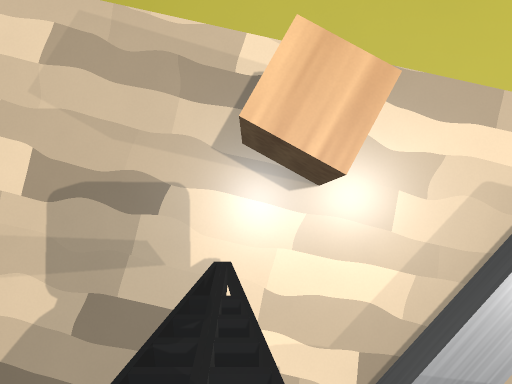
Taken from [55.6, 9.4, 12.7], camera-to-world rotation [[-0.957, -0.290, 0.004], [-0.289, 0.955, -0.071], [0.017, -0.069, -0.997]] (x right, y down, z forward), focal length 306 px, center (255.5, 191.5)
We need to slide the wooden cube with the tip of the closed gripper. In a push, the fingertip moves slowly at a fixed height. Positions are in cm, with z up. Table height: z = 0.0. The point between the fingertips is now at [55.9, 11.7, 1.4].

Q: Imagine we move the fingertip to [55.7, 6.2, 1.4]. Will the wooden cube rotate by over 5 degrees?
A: Yes.
